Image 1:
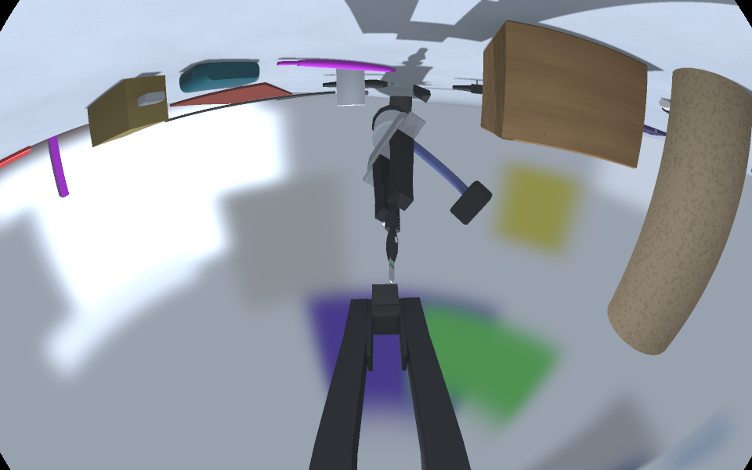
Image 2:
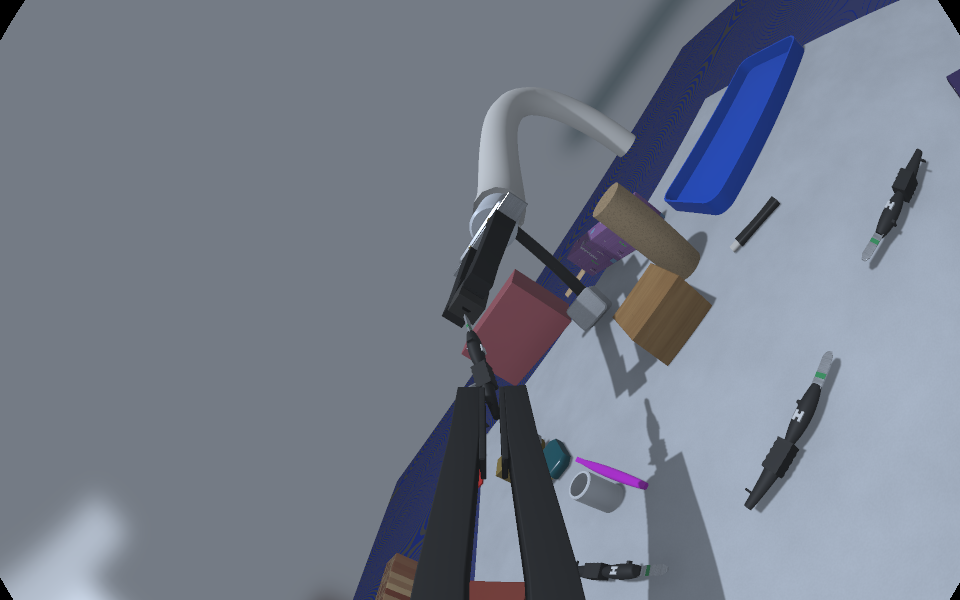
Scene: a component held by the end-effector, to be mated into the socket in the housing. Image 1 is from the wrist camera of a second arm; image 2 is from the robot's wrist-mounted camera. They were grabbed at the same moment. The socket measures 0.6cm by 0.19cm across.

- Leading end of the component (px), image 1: (391, 281)
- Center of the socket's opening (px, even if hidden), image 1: (385, 295)
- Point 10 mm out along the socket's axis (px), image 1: (384, 284)
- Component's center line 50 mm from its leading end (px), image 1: (392, 220)
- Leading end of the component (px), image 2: (465, 315)
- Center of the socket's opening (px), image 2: (466, 310)
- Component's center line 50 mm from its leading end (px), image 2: (485, 381)
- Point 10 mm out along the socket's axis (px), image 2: (463, 318)
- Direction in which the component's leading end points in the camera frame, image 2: [-0.23, -0.61, 0.76]
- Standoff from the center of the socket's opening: 12.4 mm
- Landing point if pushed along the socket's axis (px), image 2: (468, 305)
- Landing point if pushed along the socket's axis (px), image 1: (391, 295)
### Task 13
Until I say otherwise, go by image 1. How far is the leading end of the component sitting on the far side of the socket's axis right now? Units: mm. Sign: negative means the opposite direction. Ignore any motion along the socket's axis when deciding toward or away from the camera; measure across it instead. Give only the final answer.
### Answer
0.4
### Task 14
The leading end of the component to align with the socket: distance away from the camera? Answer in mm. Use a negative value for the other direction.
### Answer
-0.4
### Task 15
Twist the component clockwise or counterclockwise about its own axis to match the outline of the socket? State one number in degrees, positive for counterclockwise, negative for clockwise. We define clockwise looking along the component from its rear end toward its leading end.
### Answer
29.1
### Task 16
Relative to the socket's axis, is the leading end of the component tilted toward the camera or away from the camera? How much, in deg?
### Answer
Away, 22.4°
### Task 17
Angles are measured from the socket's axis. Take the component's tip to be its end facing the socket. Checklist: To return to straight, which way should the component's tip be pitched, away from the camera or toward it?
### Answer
The tip should be pitched 22.4° toward the camera.
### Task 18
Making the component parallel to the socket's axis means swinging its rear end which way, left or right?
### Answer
Left
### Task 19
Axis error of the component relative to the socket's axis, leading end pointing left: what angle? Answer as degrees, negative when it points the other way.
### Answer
4.1
